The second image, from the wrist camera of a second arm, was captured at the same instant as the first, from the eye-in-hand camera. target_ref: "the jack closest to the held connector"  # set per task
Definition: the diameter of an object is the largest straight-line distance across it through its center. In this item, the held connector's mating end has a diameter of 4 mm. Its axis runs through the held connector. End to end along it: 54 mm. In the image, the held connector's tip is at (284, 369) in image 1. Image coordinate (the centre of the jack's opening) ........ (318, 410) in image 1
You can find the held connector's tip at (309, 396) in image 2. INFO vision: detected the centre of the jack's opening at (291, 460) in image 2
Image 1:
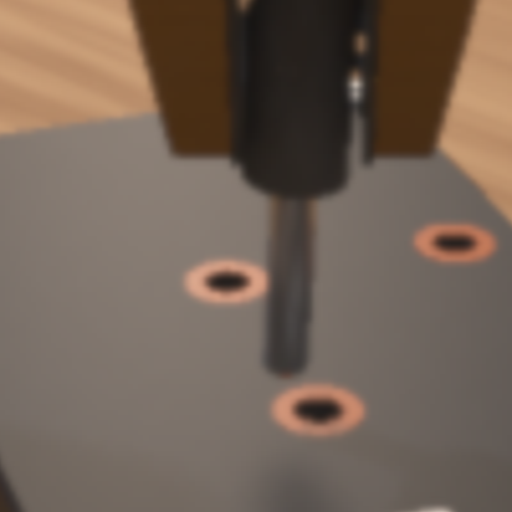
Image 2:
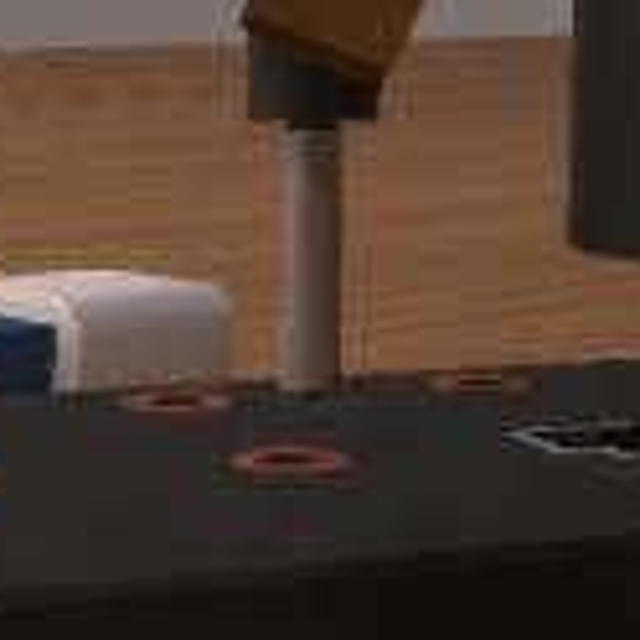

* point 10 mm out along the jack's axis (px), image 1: (320, 309)
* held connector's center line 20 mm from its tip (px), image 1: (296, 153)
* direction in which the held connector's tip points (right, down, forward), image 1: [-0.05, 0.80, 0.59]
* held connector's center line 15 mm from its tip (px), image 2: (312, 166)
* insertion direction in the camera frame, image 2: [-0.03, 1.00, -0.01]
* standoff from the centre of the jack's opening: 0.47 cm
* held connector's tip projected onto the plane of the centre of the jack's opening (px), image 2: (307, 469)
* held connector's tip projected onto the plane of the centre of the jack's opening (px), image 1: (284, 416)
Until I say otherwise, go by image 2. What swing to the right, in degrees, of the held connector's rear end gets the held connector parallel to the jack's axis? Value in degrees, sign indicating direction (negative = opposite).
+1
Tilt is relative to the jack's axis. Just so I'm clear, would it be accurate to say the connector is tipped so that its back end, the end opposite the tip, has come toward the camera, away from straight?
No
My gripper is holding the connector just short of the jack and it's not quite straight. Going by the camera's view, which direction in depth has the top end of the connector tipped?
Away from the camera
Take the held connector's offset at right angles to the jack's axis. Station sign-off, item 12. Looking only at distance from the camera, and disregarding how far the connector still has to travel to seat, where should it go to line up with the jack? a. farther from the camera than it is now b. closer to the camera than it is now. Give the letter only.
a
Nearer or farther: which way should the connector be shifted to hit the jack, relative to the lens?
Farther
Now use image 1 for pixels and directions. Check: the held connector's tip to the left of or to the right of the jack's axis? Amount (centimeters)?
left, 0.30 cm
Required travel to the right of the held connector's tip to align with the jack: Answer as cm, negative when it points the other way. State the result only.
+0.30
